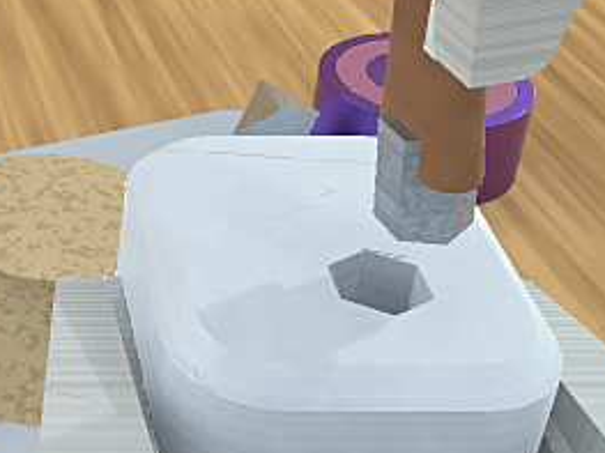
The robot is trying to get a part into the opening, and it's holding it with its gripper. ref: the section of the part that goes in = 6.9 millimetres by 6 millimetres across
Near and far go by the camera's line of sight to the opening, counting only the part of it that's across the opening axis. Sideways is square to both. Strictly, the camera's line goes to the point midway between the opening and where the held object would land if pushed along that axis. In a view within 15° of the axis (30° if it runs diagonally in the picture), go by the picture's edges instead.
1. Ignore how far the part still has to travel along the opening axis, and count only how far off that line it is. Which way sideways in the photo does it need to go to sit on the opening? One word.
left
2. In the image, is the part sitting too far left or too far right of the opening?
Right
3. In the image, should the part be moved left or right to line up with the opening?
Left
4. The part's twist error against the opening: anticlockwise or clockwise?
The twist error is anticlockwise.
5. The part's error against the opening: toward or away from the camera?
Away
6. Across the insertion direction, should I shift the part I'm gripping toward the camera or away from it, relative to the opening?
I should shift it toward the camera.
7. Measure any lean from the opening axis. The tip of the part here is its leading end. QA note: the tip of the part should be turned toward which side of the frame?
Left
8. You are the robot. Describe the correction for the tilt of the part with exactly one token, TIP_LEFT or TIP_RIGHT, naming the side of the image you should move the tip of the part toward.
TIP_LEFT
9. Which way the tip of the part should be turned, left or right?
It should be turned to the left.
